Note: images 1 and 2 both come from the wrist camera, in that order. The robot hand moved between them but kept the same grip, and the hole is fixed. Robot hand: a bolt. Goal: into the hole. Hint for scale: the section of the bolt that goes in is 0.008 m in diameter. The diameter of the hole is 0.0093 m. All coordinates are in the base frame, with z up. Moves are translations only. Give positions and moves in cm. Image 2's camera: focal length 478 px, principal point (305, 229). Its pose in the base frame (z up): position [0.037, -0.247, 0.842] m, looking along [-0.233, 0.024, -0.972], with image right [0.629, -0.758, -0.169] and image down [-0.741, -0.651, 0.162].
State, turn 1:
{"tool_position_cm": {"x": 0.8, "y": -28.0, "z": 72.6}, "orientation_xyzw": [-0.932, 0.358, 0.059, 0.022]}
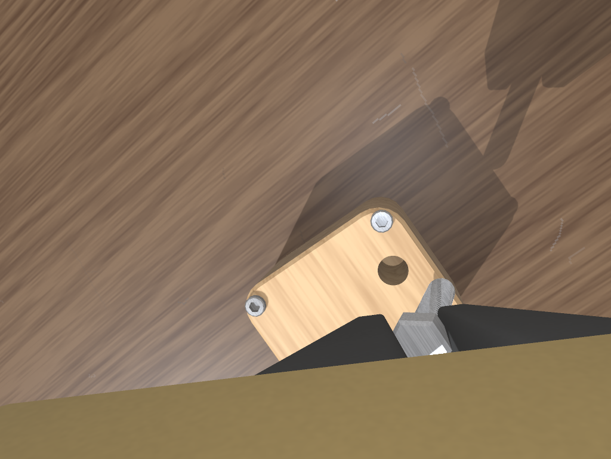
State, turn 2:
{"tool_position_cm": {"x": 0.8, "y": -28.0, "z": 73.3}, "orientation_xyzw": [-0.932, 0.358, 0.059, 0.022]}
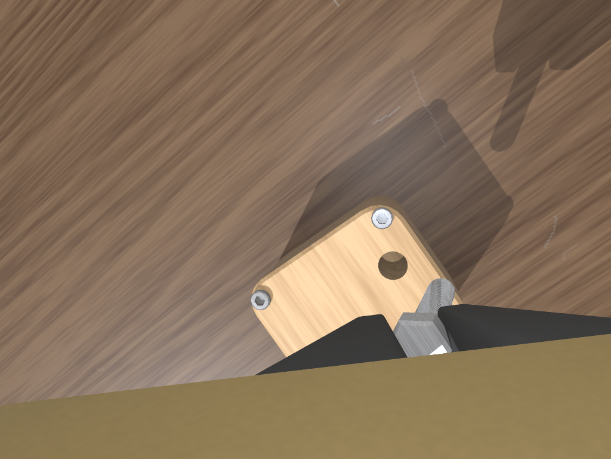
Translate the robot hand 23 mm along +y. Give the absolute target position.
{"x": 0.8, "y": -25.7, "z": 73.3}
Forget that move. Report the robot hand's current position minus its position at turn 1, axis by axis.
{"x": 0.0, "y": 0.0, "z": 0.7}
